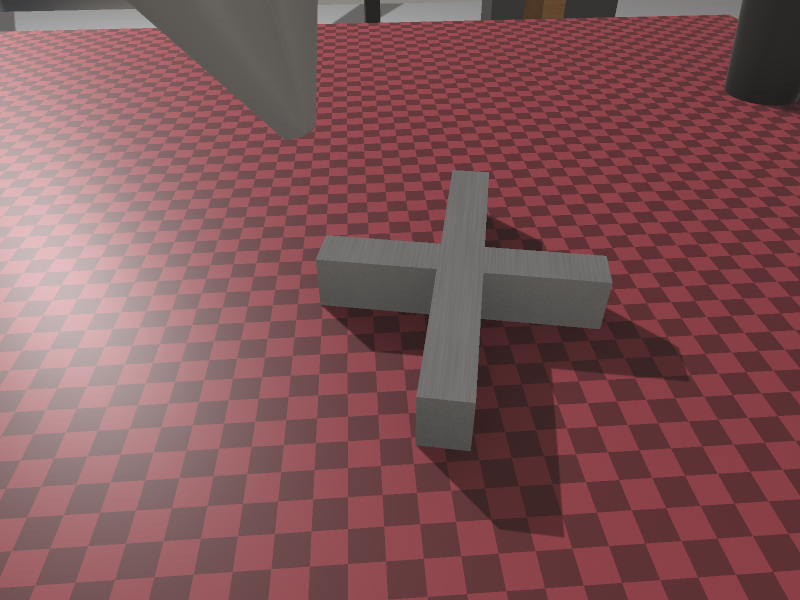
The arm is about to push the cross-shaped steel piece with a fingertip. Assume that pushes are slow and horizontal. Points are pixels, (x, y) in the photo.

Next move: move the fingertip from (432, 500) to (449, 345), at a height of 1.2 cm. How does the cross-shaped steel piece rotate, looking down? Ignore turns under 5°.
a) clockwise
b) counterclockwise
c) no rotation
c
